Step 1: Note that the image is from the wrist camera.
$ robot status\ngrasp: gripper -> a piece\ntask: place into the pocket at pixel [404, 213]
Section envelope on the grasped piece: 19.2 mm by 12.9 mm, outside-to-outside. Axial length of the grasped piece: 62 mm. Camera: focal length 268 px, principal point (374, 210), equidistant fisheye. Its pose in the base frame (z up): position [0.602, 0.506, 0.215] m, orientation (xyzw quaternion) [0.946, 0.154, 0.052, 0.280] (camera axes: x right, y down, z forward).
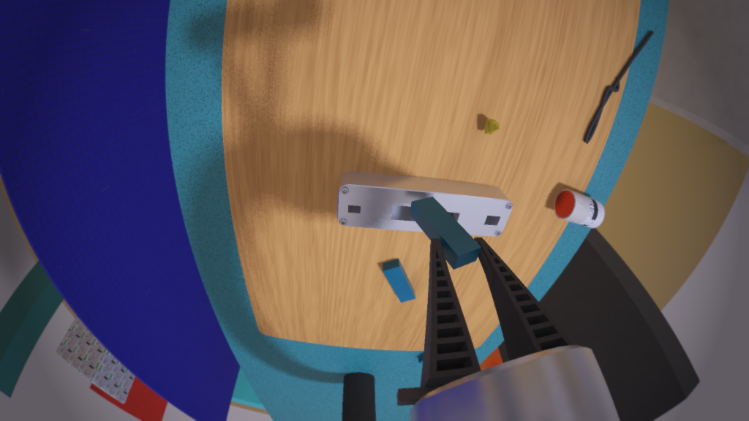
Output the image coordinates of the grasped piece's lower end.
(421, 205)
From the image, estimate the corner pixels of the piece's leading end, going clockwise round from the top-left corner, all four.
(411, 201), (432, 196), (430, 209), (409, 214)
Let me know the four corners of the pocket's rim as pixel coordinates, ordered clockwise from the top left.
(393, 205), (417, 207), (414, 221), (390, 219)
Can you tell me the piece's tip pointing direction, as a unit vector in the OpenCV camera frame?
[-0.37, -0.56, 0.75]
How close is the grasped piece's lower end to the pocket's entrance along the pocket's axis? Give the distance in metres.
0.0120 m
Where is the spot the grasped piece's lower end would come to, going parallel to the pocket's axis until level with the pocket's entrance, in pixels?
(418, 197)
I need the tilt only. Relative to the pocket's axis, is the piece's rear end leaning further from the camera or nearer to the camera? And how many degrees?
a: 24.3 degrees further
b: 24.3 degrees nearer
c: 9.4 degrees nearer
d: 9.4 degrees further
d
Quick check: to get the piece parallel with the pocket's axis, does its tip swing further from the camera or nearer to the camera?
Further
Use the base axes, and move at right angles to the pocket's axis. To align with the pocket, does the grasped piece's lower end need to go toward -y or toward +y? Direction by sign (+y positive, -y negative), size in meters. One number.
-0.0182
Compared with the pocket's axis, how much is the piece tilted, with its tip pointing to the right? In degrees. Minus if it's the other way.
-19.0
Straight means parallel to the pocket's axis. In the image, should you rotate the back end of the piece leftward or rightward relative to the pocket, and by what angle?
Leftward, 19.0°
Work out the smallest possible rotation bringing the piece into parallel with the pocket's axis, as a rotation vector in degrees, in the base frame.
[3, -21, 0]
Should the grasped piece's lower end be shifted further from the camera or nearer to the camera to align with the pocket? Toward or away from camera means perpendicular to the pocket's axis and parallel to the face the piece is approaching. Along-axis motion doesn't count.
Further
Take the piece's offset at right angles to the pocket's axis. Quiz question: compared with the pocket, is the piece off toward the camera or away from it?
Toward it
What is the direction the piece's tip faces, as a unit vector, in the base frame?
[-0.36, -0.06, -0.93]
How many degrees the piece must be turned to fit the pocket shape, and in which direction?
6.2° clockwise
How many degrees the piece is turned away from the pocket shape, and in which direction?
6.2° counterclockwise
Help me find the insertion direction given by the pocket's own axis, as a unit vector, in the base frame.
[0.00, 0.00, -1.00]
